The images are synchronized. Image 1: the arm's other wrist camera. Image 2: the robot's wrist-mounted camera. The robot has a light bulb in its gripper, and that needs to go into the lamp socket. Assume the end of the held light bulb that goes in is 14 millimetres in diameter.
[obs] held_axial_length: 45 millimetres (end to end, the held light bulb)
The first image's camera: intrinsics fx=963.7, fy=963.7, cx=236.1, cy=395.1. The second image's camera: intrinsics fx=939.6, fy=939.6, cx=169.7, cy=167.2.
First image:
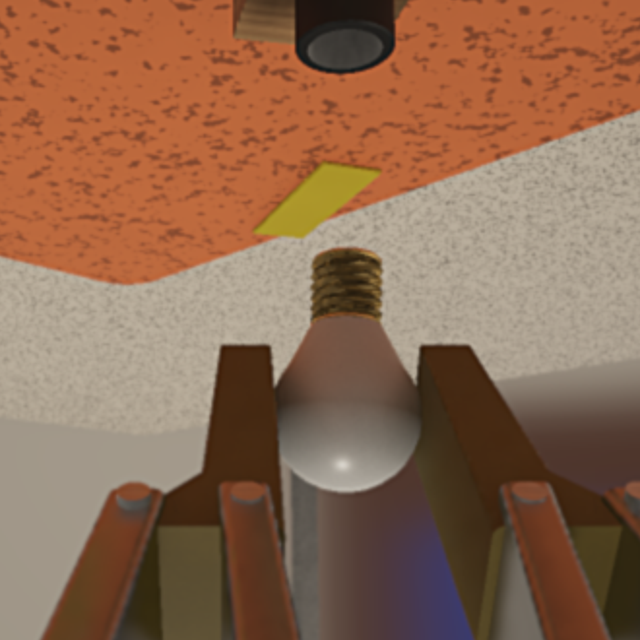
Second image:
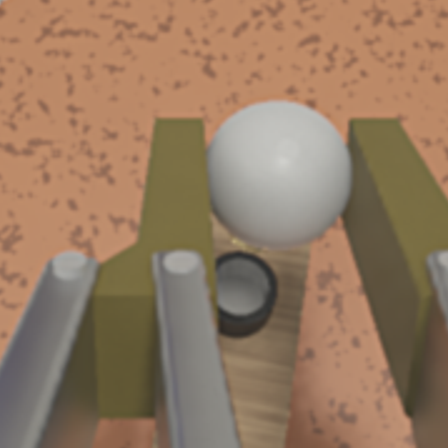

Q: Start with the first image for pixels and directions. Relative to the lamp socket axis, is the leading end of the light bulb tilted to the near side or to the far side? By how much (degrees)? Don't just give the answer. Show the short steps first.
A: Leading end at (347, 260)
30 mm back along its center line: (345, 411)
If it were straight, that would be at (350, 414)
The difference has a component of 2.3 px to the near side
At about 0.88 px/mm, that's 2.3 / 0.88 = 2.6 mm
Its rear end leans asin(2.6 / 30) = 5° that way, so its leading end points to the far side
=> 5° to the far side
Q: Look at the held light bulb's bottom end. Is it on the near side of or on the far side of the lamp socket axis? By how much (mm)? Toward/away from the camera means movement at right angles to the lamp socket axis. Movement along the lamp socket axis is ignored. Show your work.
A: The first image: leading end at (347, 260), lamp socket at (345, 49)
The second image: leading end at (255, 222), lamp socket at (240, 286)
Let g be the gap along the axis, d the offset away from the first image's camera, and s the offset to the right in the first image
s ≈ -0.5 mm
In the first image it looks 38.3 mm out along the axis: 0.87 g + 0.5 d = 38.3
In the second image it looks 14.3 mm out along the axis: 0.31 g + 0.89 d - 0.33 s = 14.3
Solving: g = 43.6 mm, d = 0.7 mm
=> 0.7 mm to the far side
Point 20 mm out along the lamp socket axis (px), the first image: (347, 143)
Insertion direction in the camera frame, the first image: [0.00, -0.98, 0.18]
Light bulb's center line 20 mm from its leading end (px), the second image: (268, 193)
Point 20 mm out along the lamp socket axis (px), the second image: (245, 261)
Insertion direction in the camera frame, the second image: [0.00, 0.42, 0.91]
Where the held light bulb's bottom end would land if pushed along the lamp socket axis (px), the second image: (241, 284)
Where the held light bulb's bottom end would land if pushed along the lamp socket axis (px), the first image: (342, 51)
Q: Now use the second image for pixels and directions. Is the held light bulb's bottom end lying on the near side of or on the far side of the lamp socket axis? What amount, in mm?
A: 0.7 mm to the far side
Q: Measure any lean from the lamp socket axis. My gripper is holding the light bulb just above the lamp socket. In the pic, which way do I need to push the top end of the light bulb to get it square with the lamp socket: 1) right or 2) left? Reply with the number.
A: 2
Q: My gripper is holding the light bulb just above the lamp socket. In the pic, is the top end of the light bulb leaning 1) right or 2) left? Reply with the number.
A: 1
